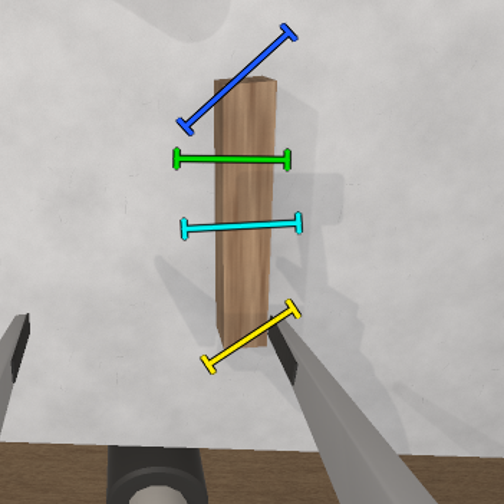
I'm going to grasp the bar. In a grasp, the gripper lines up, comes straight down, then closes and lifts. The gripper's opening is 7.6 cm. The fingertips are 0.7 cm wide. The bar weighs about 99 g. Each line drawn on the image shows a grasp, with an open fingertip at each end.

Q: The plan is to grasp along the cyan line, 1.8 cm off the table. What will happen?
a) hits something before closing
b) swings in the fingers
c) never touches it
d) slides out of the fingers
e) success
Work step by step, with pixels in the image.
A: Open fingertips: [184, 229] and [298, 222]
Way in: clear.
The fingers overlap it by 1.2 cm from their tips.
Width at the pads: 3.0 cm
Once gripped, the pads press on it head-on.
Weight: about 99 g
Center of mass: [241, 221], 0.2 cm horizontally from the middle of where it's gripped
The pads can hold that.
Answer: e
